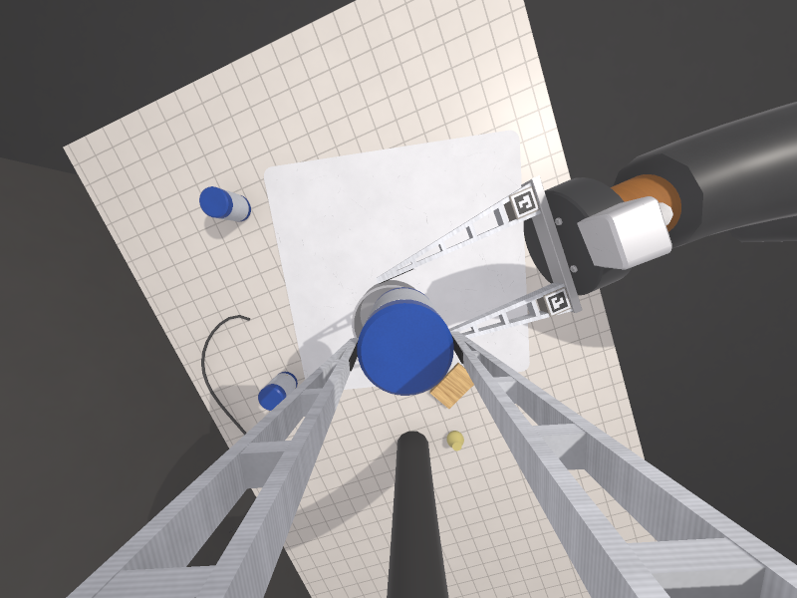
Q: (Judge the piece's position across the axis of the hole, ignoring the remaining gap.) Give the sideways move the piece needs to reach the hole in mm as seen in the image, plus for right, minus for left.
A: -8 mm
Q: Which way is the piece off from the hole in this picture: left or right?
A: right
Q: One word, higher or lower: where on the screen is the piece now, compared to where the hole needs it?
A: higher
